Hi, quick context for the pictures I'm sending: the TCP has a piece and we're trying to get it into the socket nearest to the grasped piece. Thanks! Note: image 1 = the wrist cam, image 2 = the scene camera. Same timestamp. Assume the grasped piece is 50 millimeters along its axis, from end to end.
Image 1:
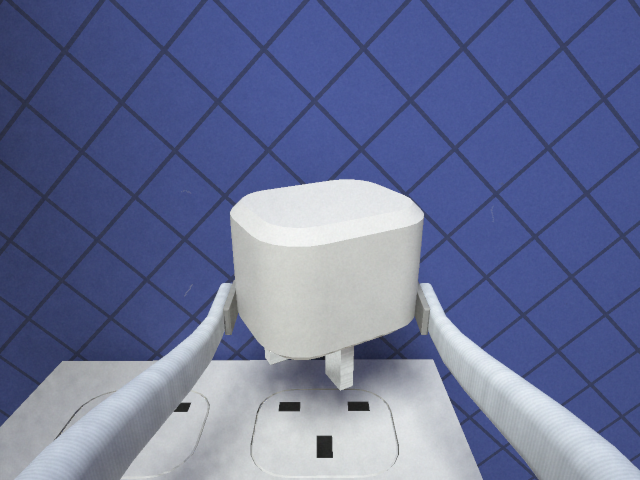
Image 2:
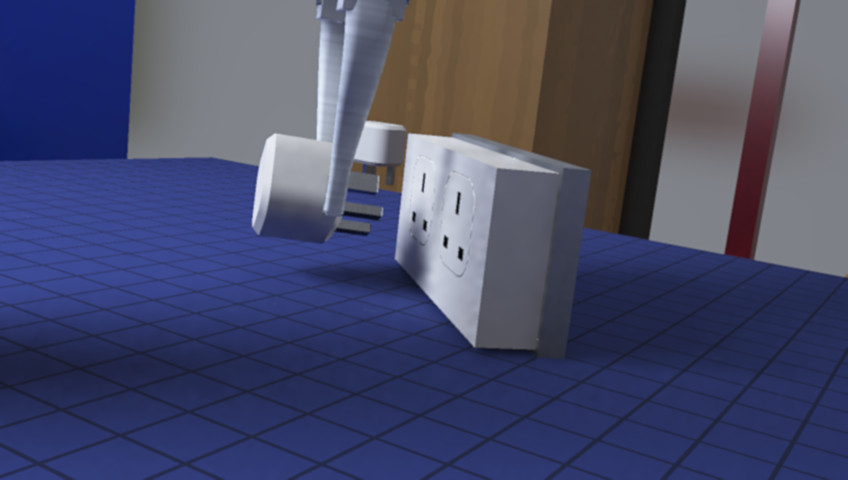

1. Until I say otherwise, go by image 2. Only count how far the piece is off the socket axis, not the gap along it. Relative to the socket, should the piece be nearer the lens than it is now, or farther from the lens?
Nearer
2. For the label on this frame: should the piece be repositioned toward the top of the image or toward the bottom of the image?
Top
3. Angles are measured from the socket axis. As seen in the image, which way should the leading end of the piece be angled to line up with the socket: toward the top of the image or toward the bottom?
top
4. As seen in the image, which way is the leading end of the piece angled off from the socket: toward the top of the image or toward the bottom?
bottom
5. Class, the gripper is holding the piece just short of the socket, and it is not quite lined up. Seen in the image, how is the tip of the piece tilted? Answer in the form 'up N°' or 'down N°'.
down 4°
